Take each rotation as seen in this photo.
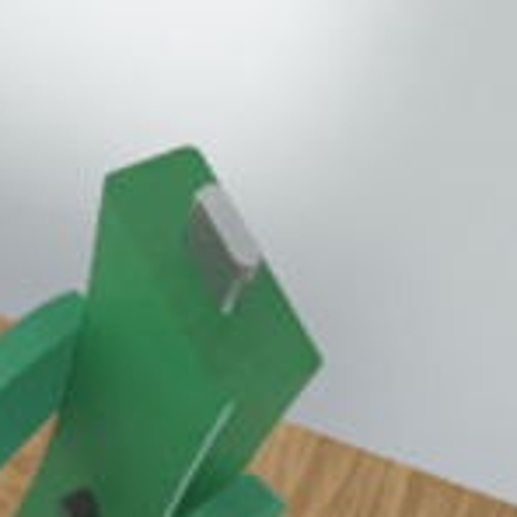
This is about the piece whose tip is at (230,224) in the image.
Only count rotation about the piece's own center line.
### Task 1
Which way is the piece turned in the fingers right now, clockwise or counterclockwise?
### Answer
clockwise
